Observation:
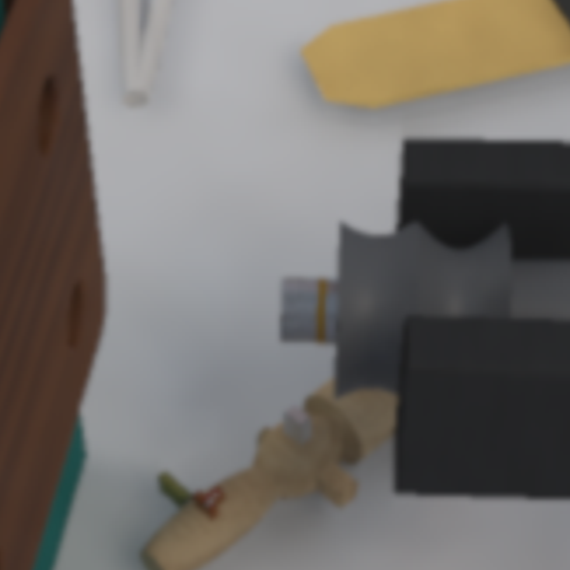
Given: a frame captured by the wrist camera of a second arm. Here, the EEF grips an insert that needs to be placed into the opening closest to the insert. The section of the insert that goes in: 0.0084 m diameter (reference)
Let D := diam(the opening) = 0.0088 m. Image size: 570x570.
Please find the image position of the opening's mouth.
[77, 315]
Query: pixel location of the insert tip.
[281, 309]
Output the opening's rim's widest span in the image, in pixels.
67
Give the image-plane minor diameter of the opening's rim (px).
15
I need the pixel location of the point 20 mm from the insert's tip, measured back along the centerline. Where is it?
[439, 313]
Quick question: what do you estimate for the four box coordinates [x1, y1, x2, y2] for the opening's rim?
[68, 281, 85, 348]
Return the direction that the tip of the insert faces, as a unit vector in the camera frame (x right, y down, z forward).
[-1.00, -0.03, 0.05]
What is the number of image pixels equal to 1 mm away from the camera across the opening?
1.7
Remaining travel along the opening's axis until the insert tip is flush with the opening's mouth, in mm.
26.7 mm
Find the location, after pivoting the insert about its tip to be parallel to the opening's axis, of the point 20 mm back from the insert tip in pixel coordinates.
[438, 327]
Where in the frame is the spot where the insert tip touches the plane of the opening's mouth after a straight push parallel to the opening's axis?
[77, 285]
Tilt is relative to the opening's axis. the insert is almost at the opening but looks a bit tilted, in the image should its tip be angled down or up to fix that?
its tip should be angled up.
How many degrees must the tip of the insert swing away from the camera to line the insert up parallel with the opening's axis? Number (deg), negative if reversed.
4
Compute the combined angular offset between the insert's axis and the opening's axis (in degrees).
7
